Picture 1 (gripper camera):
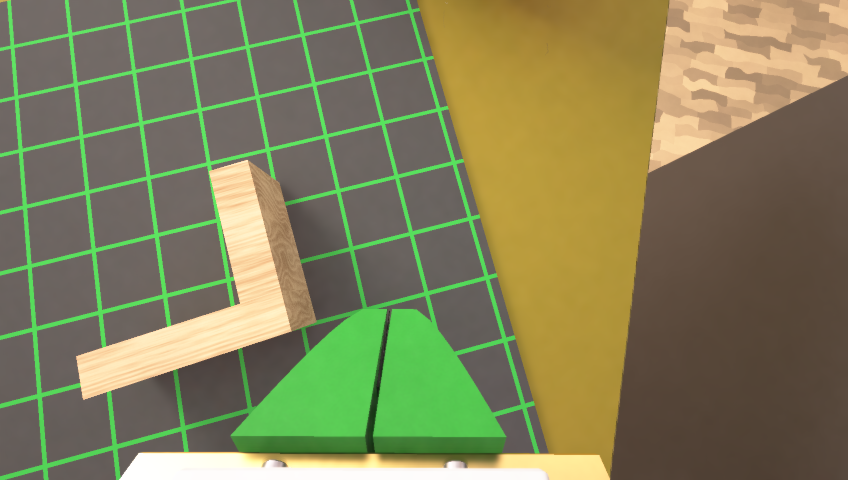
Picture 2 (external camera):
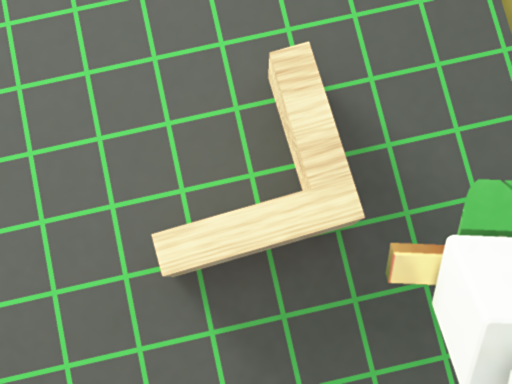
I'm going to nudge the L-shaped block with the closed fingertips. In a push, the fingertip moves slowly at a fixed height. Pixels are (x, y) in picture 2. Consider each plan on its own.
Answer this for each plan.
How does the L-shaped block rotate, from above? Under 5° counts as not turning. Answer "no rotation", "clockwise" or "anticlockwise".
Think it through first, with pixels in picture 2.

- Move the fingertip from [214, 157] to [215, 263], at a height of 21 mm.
Center of mass: [278, 184]
Looking along the push, its line passes 28 mm right of the center of mass.
Pushing on the right turns it counterclockwise.
Answer: anticlockwise

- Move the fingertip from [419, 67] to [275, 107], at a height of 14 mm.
Center of mass: [278, 184]
Looking along the push, its line passes 35 mm right of the center of mass.
Pushing on the right turns it counterclockwise.
Answer: anticlockwise
